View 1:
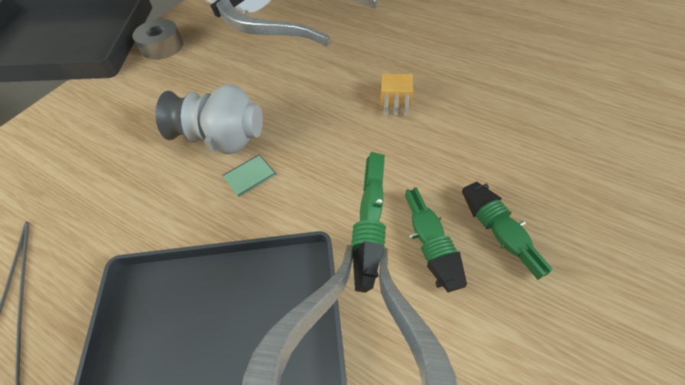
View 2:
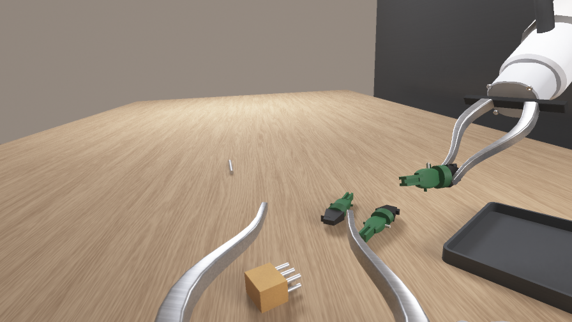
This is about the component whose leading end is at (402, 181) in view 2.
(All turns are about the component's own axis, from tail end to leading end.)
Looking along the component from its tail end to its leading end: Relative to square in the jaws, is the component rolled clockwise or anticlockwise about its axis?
Clockwise

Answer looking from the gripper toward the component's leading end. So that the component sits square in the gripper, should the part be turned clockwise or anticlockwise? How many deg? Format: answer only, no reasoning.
Anticlockwise, 18.6°
